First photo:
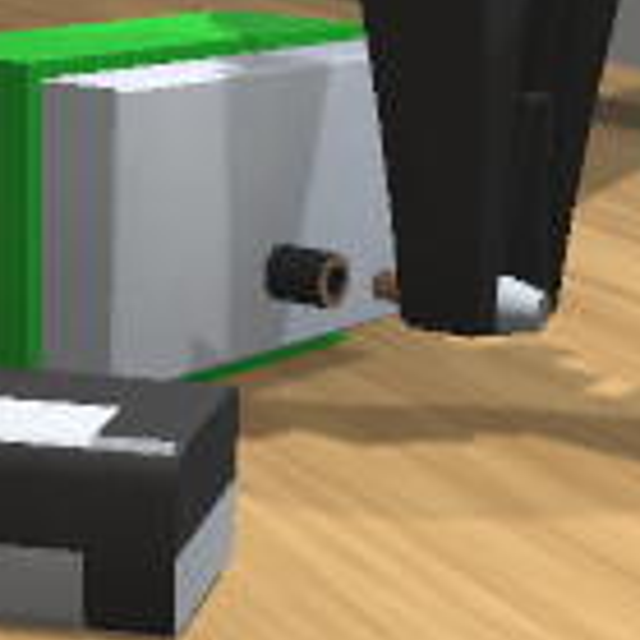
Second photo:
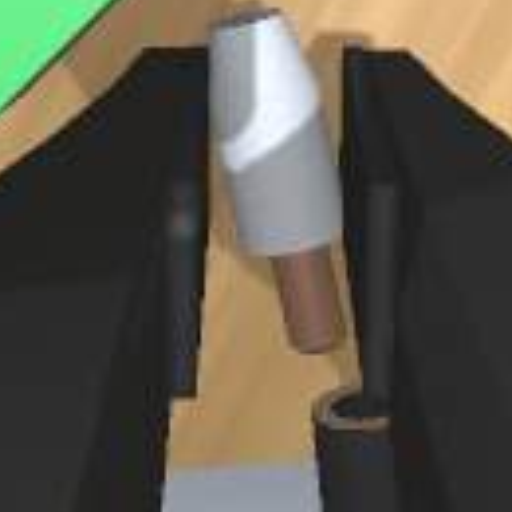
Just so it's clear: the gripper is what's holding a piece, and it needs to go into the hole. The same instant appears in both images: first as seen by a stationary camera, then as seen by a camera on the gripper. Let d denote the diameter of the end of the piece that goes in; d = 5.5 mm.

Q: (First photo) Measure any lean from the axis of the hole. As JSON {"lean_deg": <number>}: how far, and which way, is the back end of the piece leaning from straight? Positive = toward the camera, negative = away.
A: {"lean_deg": -7}

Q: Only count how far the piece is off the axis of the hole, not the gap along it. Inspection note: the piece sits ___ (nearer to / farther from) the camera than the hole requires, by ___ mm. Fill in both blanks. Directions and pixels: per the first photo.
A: Farther from, 3.5 mm
